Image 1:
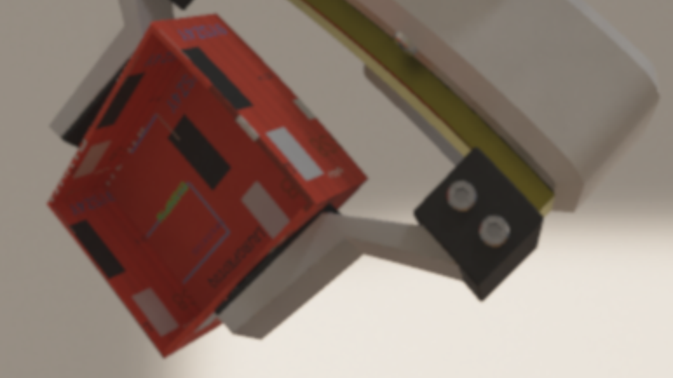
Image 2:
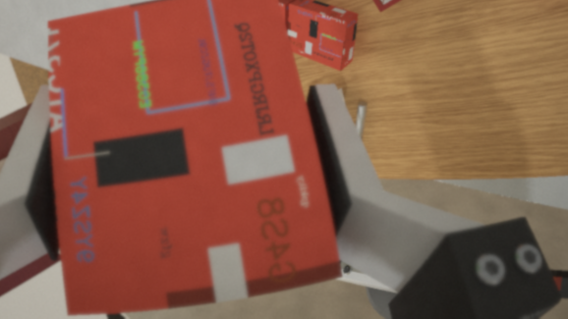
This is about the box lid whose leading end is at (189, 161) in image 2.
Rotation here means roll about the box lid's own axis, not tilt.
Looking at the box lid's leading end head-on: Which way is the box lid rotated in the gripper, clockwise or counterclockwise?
Clockwise

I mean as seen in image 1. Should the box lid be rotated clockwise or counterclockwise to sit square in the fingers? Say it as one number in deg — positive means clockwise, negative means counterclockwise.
-9

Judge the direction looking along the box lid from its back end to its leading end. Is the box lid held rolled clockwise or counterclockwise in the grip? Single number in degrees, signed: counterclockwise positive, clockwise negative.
9
